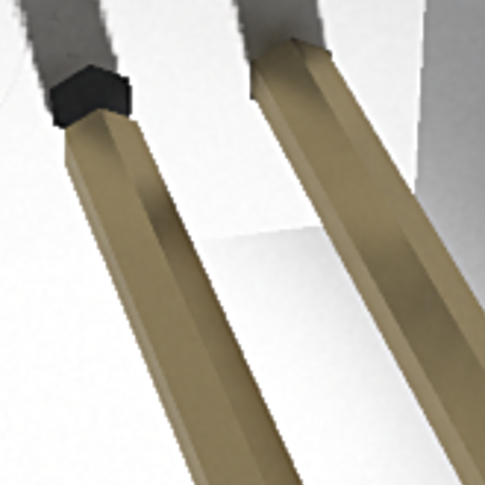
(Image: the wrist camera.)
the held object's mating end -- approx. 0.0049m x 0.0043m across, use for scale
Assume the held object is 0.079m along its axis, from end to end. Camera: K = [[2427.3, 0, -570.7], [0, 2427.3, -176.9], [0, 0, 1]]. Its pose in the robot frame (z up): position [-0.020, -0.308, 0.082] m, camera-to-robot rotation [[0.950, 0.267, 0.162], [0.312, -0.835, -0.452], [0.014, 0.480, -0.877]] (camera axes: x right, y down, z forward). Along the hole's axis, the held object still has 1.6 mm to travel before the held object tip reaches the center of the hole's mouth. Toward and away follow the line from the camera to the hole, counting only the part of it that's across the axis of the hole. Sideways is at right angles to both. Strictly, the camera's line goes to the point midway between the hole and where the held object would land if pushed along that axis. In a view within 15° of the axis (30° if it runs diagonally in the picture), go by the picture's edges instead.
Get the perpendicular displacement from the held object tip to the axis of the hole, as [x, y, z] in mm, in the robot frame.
[-0.7, 1.4, 0.0]

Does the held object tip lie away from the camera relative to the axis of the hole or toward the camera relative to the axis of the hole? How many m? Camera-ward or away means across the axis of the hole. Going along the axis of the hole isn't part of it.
0.001 m away

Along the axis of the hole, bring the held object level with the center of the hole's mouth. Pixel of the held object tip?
(92, 123)

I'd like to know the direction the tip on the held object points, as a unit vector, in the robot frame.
[0.00, 0.00, -1.00]

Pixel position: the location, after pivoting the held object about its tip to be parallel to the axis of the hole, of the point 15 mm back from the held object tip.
(172, 310)

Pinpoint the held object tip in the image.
(99, 139)

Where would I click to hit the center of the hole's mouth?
(91, 102)

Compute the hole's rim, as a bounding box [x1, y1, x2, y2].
[50, 65, 131, 137]

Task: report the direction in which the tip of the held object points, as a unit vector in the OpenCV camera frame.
[-0.01, -0.48, 0.88]

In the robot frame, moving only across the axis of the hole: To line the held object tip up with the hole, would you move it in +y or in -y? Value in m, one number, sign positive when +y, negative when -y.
0.001
